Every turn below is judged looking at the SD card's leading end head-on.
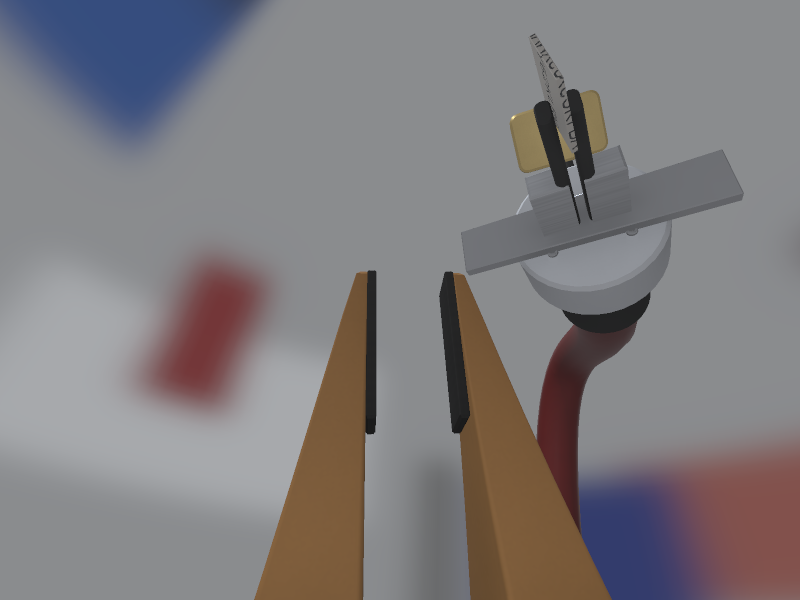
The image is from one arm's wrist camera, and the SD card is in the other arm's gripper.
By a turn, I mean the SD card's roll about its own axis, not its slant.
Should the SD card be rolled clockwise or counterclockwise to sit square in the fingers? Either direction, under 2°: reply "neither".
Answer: clockwise
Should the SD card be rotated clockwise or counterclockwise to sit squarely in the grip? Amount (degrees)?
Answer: 9° clockwise
